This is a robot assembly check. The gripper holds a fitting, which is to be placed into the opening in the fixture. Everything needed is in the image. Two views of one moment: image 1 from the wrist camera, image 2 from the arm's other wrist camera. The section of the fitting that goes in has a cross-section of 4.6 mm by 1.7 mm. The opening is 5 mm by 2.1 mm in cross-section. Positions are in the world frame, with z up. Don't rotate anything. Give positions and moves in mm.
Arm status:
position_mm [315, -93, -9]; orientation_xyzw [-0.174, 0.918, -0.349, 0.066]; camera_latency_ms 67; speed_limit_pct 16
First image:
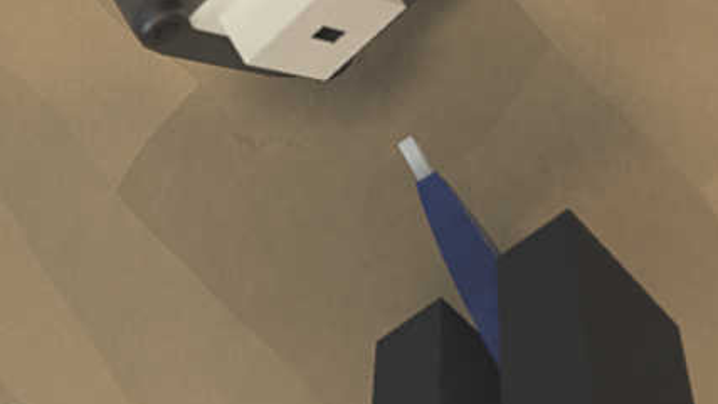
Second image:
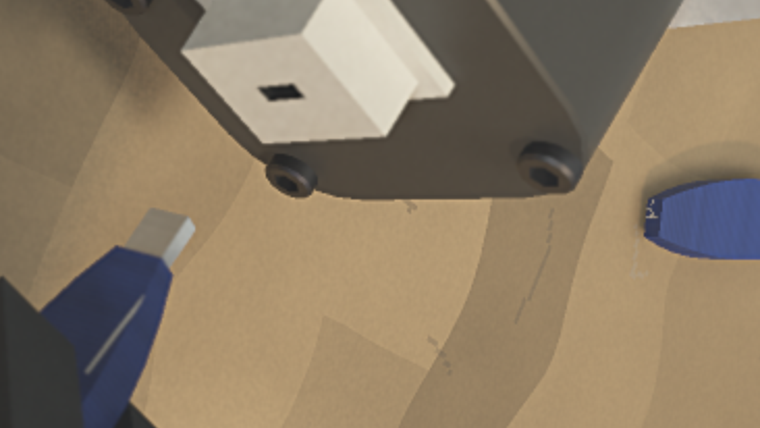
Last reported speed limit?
16%
